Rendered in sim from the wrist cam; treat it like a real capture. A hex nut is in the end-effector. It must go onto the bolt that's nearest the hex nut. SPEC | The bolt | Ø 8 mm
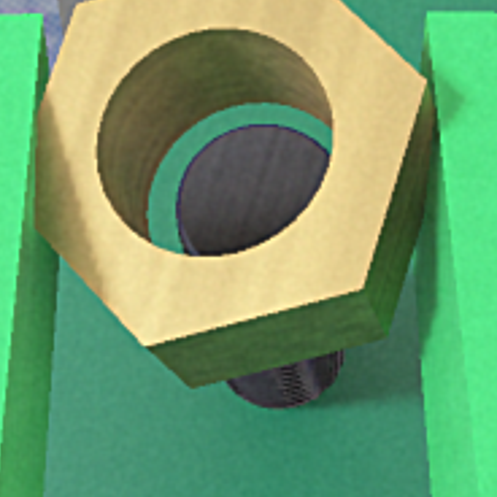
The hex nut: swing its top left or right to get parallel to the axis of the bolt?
Right
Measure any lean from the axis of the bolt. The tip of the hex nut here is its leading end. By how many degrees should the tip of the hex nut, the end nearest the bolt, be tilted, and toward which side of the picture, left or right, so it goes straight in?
9° to the left
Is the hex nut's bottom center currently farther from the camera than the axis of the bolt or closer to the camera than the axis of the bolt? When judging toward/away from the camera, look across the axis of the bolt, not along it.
Closer
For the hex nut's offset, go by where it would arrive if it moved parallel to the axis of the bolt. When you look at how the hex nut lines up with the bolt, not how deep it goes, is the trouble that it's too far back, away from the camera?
No
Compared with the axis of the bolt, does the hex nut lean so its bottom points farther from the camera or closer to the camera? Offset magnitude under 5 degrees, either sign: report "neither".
neither
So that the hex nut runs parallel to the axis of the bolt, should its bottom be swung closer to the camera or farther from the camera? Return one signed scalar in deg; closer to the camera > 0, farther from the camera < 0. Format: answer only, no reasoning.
-1
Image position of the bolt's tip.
x=262, y=203
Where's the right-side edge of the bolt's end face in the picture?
x=348, y=192
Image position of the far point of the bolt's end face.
x=252, y=122
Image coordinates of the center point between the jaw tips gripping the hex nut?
x=235, y=102
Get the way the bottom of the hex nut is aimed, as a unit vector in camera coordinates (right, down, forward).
[0.20, 0.25, 0.95]
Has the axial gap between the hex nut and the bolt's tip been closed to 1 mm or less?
No
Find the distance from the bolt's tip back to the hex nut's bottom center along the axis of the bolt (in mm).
10.2 mm
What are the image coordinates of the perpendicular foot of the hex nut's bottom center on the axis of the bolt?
x=252, y=116
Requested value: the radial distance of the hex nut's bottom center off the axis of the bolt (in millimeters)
3.5 mm
